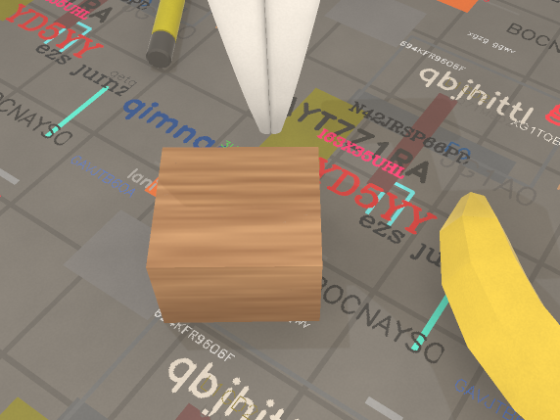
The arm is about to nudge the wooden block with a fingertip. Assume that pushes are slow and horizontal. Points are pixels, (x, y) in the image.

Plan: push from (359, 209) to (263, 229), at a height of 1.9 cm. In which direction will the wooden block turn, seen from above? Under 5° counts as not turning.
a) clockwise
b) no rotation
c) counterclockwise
b
